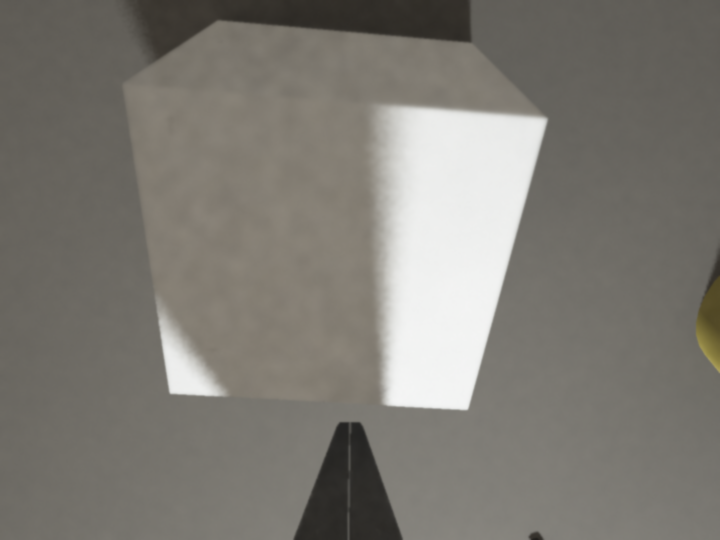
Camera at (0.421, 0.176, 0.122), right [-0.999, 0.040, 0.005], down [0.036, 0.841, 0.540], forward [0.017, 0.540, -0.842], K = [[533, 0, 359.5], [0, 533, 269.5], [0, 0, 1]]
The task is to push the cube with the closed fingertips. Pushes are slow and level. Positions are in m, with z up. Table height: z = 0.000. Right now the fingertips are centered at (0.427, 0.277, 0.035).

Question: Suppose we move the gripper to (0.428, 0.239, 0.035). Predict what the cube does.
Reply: It slides along with almost no turn.

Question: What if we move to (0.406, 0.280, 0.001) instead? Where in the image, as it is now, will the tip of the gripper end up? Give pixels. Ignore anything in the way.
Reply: (425, 340)
